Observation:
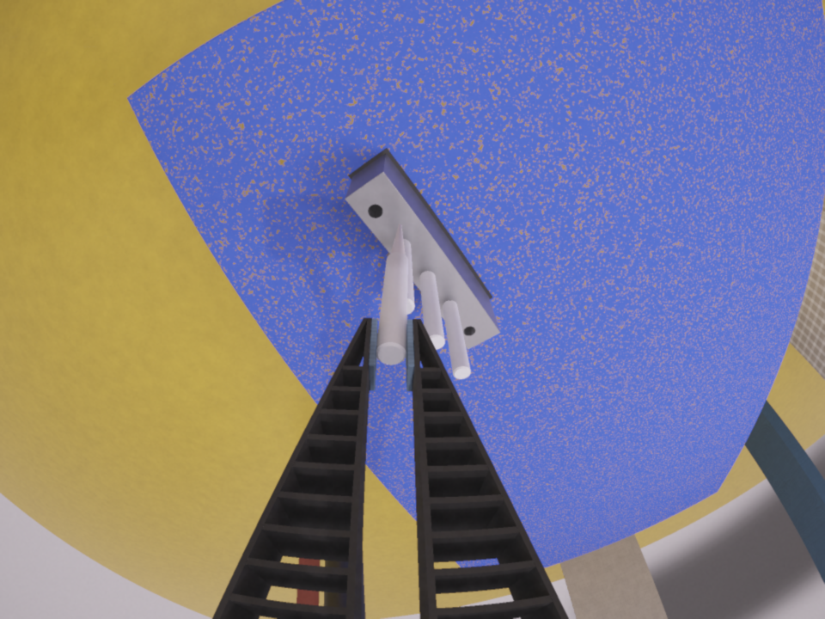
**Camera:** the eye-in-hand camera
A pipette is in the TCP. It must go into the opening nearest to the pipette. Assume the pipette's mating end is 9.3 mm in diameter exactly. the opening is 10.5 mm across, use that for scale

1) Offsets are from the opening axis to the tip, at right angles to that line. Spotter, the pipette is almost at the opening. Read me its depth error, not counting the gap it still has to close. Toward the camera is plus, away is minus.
-1 mm
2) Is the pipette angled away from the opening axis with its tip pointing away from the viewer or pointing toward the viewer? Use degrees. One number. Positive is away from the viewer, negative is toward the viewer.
1
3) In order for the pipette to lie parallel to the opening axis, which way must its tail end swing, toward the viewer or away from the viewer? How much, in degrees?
1 degree away
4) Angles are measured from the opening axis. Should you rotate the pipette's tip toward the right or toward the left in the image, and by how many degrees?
Toward the left, 2°
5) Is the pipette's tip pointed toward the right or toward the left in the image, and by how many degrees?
Toward the right, 2°
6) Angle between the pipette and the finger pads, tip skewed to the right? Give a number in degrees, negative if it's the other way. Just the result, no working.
2
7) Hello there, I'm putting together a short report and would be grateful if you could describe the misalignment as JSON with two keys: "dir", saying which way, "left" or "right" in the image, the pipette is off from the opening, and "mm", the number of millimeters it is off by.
{"dir": "right", "mm": 17}
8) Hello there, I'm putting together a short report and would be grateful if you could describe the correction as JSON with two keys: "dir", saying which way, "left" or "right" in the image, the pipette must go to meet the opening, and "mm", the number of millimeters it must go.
{"dir": "left", "mm": 17}
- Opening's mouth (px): [375, 211]
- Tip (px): [400, 225]
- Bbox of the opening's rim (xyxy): [367, 204, 383, 218]
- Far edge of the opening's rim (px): [375, 218]
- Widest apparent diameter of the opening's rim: 15 px
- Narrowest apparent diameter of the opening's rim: 14 px
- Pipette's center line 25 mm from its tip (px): [398, 241]
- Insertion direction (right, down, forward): [-0.03, -0.59, 0.81]
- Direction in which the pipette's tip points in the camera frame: [0.00, -0.58, 0.81]
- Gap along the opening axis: 19 mm
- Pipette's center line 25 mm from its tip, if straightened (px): [400, 242]
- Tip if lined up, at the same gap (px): [373, 221]
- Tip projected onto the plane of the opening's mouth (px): [400, 214]
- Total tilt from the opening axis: 2 degrees
